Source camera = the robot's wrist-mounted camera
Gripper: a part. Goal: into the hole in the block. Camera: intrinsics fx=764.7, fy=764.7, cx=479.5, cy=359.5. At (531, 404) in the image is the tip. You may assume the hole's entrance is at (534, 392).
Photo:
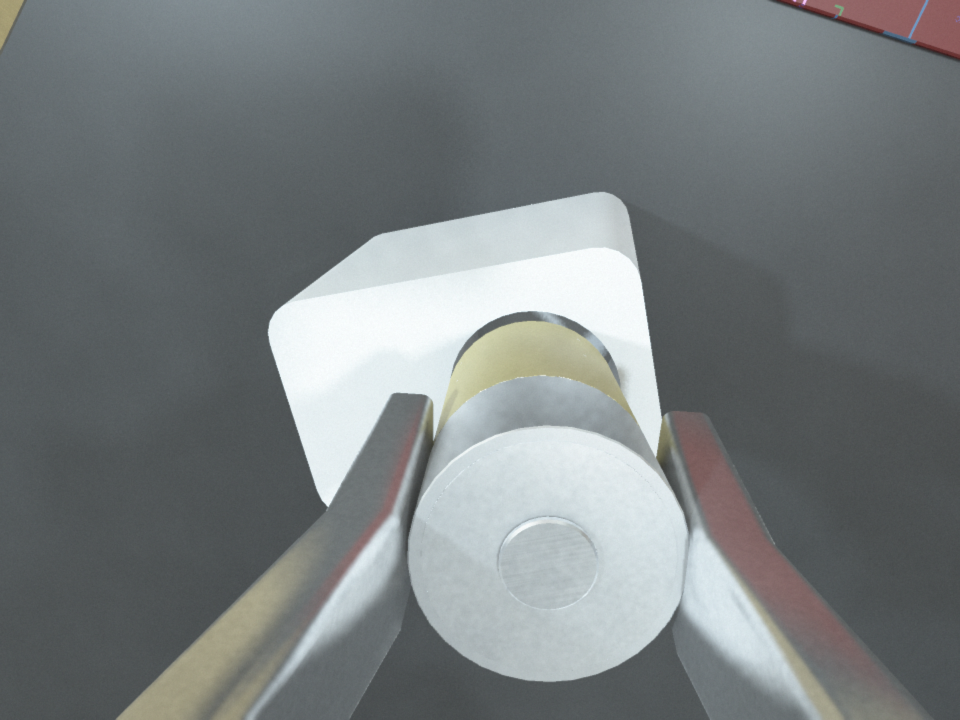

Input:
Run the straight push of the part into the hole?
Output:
No. Tilt the part's rear end 5° to the left and 8° away from the viewer, pivoting on its tip. Then slide it straight in.

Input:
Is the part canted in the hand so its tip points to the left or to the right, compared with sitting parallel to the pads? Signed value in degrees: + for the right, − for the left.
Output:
-2
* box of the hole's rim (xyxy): [450, 311, 620, 468]
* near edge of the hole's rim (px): (550, 312)
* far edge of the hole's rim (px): (519, 466)
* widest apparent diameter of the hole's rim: 171 px
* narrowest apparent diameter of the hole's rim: 156 px
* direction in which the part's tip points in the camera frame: [0.03, -0.24, 0.97]
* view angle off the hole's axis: 24°
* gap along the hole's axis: 6 mm
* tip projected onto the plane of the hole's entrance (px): (534, 392)
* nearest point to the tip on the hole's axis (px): (531, 404)
